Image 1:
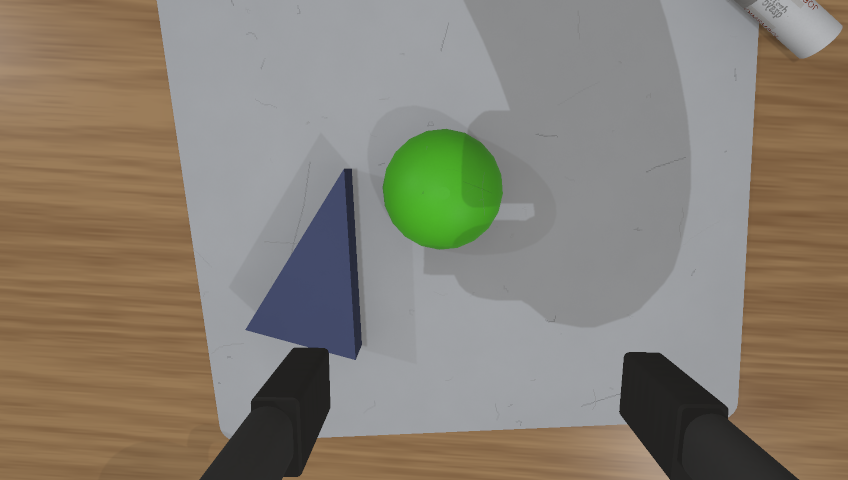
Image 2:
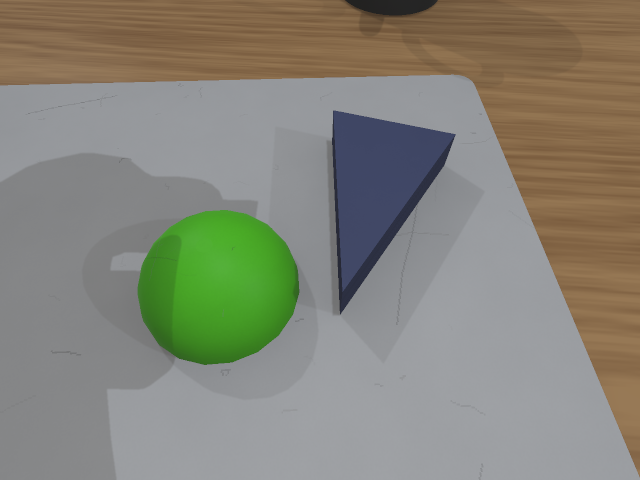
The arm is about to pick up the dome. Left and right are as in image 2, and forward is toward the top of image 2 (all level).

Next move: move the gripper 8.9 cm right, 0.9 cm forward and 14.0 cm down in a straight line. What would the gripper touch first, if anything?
Nothing
